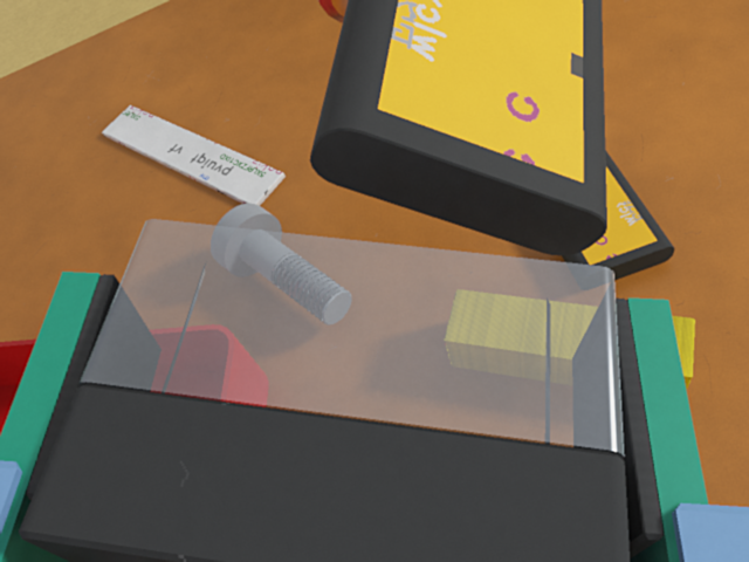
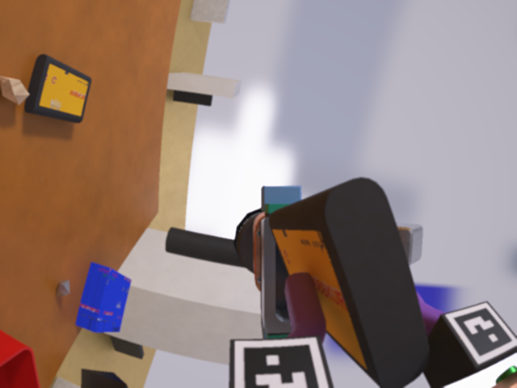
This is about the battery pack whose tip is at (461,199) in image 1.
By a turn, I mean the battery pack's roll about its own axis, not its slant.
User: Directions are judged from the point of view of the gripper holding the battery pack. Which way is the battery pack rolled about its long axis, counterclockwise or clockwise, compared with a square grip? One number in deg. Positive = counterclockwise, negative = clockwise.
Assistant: 21

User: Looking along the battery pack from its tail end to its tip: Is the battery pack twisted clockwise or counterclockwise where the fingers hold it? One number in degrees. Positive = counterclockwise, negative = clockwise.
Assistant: 21

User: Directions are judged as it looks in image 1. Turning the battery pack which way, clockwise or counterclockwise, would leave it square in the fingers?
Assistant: Counterclockwise

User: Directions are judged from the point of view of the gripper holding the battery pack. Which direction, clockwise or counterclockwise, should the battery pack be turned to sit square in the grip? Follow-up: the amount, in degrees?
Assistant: Clockwise, 21 deg
